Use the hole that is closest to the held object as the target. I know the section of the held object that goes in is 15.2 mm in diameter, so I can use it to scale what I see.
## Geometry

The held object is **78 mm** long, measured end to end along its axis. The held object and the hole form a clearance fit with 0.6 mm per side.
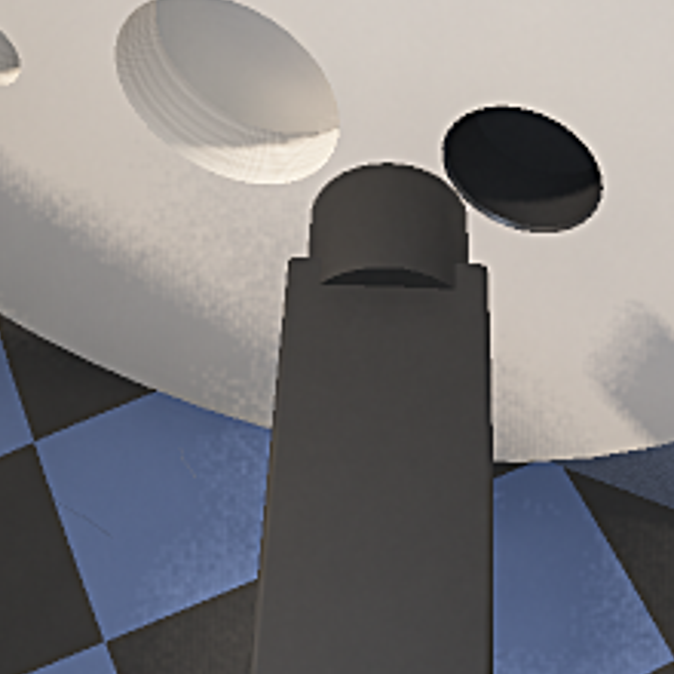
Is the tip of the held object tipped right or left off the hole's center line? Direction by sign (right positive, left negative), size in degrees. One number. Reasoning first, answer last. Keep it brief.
Tip at (389, 213)
30 mm back along its center line: (379, 491)
If it were straight, that would be at (260, 462)
The difference has a component of 120.2 px right
At about 12.14 px/mm, that's 120.2 / 12.14 = 9.9 mm
Its rear end leans asin(9.9 / 30) = 19° that way, so its tip points left
So: -19

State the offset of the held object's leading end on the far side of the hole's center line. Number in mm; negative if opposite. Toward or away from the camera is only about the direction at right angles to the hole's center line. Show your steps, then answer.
Tip at (389, 213), hole at (521, 172)
Gap along the axis ≈ 11.7 mm
Pushed straight in, it lands at (428, 140)
Its miss has a component of 11.3 px away from the camera
Scale that way ≈ 6.69 px/mm
Offset = 11.3 / 6.69 = 1.7 mm
So: 1.7

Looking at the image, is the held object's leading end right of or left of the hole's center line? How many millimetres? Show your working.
Tip at (389, 213), hole at (521, 172)
Gap along the axis ≈ 11.7 mm
Pushed straight in, it lands at (428, 140)
Its miss has a component of 98.0 px left
Scale that way ≈ 9.68 px/mm
Offset = 98.0 / 9.68 = 10.1 mm
So: left, 10.1 mm
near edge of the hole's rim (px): (549, 121)
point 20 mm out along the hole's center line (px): (461, 311)
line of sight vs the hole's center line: 44 deg
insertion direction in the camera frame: [0.41, -0.85, 0.34]
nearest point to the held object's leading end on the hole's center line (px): (488, 248)
